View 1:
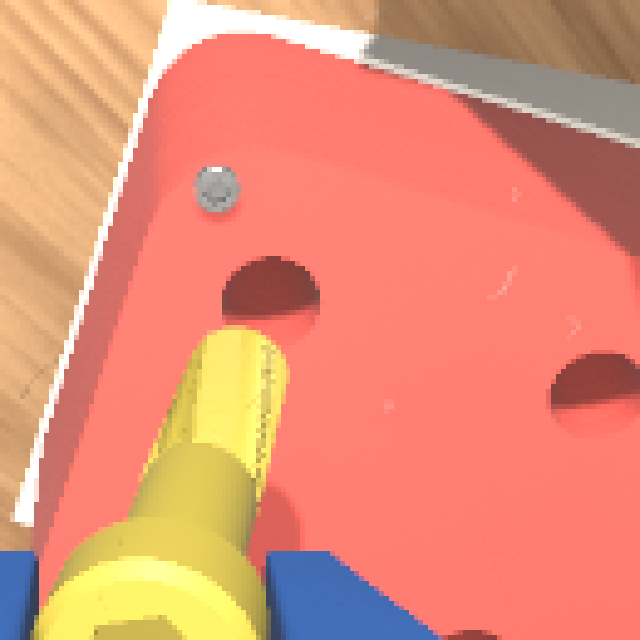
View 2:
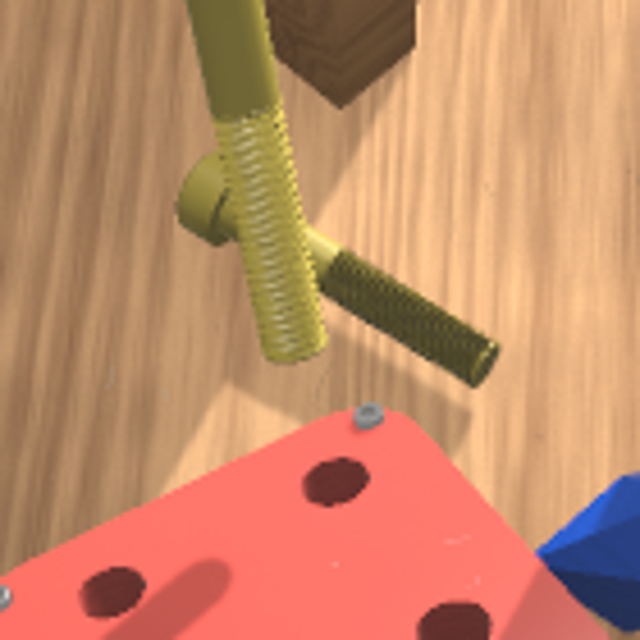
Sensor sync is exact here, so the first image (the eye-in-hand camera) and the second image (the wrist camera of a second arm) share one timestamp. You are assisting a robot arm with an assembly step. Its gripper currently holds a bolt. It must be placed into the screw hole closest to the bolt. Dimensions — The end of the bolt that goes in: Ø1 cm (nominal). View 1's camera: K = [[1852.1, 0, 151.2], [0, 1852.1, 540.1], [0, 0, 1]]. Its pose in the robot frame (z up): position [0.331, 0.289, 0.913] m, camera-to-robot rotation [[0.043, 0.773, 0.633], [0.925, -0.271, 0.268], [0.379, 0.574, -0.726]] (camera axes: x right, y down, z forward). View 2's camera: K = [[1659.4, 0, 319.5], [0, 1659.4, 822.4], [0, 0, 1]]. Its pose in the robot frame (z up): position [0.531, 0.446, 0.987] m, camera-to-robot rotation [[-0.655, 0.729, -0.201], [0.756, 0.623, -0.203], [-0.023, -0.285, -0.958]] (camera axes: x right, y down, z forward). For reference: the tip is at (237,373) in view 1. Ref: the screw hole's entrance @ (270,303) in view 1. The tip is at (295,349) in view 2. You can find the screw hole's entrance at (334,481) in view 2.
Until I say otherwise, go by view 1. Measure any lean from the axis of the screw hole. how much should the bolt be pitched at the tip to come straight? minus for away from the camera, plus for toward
+10°

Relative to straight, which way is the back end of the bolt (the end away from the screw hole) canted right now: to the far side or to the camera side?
Camera side

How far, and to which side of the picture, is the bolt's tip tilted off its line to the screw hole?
6° to the right

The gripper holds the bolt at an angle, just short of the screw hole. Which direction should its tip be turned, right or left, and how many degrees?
Left, 6 degrees

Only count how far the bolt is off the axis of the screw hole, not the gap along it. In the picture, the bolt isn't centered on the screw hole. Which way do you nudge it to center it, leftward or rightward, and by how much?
Rightward, 4.2 mm

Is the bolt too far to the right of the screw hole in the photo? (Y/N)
N

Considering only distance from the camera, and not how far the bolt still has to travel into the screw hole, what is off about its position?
It is too close to the camera

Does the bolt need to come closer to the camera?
No.

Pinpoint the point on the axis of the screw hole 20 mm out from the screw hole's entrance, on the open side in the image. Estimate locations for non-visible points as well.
(281,385)

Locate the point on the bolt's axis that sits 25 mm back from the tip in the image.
(210,458)

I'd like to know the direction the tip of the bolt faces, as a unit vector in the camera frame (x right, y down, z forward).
[0.13, -0.37, 0.92]

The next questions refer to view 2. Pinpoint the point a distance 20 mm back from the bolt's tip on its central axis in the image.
(267,215)

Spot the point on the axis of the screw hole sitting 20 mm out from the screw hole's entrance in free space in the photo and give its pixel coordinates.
(307,378)

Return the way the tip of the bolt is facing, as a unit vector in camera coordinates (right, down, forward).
[0.18, 0.75, 0.64]

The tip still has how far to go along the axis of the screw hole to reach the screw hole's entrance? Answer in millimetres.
21.8 mm

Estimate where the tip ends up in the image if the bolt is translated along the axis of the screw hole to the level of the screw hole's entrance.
(325,462)

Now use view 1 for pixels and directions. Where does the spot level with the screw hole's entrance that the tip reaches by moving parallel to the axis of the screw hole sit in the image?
(229,284)
